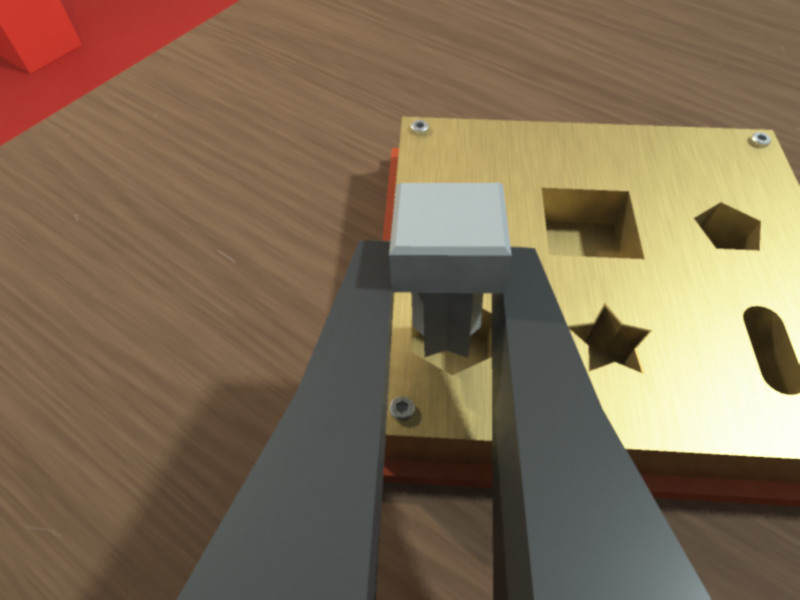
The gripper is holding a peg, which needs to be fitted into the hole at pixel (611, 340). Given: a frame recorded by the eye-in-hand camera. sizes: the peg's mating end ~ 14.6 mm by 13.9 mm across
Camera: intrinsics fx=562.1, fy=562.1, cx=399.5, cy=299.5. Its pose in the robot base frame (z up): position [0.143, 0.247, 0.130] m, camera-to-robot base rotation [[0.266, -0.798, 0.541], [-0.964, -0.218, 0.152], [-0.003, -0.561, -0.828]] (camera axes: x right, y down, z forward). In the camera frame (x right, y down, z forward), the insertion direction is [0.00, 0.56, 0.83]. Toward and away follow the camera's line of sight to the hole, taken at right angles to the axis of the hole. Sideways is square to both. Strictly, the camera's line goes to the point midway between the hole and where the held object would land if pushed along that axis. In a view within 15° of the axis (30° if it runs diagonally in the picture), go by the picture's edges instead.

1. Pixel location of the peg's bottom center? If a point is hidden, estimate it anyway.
x=446, y=337
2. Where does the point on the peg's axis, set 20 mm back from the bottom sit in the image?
x=448, y=269
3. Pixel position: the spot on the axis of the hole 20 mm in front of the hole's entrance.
x=642, y=288
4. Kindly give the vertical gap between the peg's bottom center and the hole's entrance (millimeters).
5.5
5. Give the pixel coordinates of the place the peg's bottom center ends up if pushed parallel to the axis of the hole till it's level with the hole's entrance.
x=444, y=350
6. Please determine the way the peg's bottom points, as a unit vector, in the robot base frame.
[-0.15, -0.08, -0.99]
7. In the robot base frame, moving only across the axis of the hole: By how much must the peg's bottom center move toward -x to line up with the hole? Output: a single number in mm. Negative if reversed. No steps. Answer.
-12.3
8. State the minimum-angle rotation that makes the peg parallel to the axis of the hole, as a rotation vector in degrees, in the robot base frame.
[5, -9, 0]
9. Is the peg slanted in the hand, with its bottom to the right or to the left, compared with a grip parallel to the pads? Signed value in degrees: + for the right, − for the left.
3
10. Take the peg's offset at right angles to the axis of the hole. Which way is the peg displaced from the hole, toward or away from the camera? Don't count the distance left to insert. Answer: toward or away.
toward
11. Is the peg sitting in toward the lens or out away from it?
in
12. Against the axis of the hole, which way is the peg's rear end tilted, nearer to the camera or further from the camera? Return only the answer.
Further
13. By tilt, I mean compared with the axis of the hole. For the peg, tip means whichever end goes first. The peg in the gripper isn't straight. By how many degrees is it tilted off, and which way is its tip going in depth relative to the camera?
8°, tip toward the camera
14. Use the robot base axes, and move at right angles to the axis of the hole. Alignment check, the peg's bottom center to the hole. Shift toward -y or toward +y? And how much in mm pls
35.5 mm -y
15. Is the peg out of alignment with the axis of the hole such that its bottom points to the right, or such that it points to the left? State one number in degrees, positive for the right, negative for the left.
6
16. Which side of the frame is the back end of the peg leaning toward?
Left
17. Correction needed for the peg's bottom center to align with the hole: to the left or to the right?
Right
